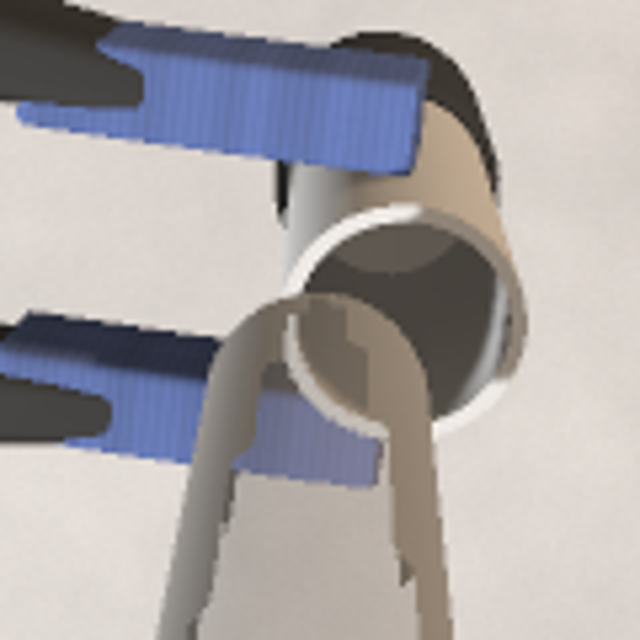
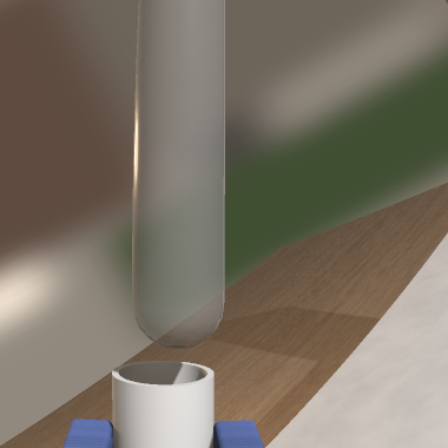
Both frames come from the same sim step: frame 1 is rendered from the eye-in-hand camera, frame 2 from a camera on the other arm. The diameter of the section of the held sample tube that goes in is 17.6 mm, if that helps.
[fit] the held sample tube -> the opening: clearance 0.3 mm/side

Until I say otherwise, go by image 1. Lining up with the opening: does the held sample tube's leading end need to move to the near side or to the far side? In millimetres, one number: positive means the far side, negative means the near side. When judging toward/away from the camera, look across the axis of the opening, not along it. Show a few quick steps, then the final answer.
Image 1: tip at (318, 371), opening at (403, 324)
Image 2: tip at (178, 347), opening at (162, 372)
Let g be the gap along the axis, d the offset away from image 1's camera, and s the offset to the right in image 1
s ≈ -7.3 mm
In image 1 it looks 3.2 mm out along the axis: 0.27 g + 0.96 d + 0.06 s = 3.2
In image 2 it looks 5.0 mm out along the axis: 0.97 g + 0.04 d + 0.26 s = 5.0
Solving: g = 7.0 mm, d = 1.8 mm
Answer: -1.8
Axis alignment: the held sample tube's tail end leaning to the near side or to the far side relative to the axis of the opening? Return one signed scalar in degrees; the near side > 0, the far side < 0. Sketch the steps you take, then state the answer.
Tip at (318, 371)
50 mm back along its center line: (308, 585)
If it were straight, that would be at (317, 589)
The difference has a component of 4.3 px to the near side
At about 14.29 px/mm, that's 4.3 / 14.29 = 0.3 mm
Its tail end leans asin(0.3 / 50) = 0° that way
Answer: 0
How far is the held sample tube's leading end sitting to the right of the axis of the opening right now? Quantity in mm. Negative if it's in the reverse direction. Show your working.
Tip at (318, 371), opening at (403, 324)
Gap along the axis ≈ 7.0 mm
Pushed straight in, it lands at (318, 348)
Its miss has a component of 86.1 px left
Scale that way ≈ 11.78 px/mm
Offset = 86.1 / 11.78 = 7.3 mm
Answer: -7.3
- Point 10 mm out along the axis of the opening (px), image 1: (407, 356)
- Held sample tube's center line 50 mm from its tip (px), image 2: (180, 90)
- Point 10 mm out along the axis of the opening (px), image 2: (162, 325)
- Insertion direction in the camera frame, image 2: [-0.01, 0.99, -0.13]
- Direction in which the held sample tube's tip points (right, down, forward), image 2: [-0.01, 0.99, -0.12]
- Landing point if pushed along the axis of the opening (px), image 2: (178, 381)
